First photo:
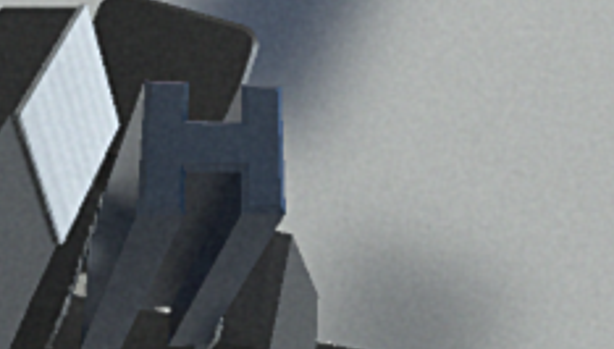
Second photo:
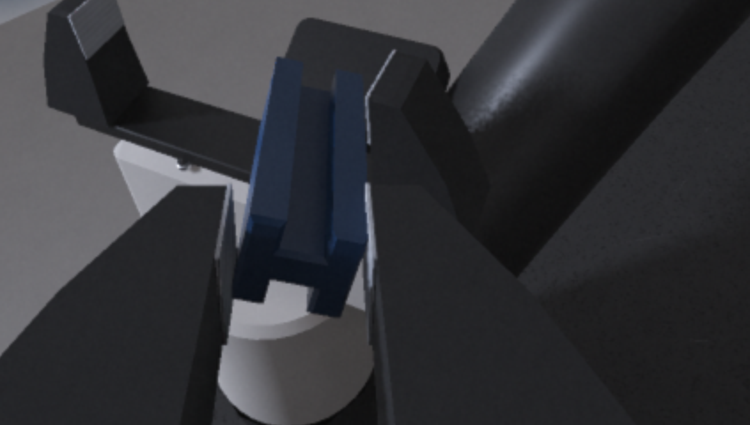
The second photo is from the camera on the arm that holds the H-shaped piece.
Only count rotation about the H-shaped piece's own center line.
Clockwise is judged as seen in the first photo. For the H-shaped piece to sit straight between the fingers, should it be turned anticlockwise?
No
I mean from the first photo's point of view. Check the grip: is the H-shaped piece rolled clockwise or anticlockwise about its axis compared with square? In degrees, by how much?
13° anticlockwise
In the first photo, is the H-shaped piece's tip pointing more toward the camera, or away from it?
Toward
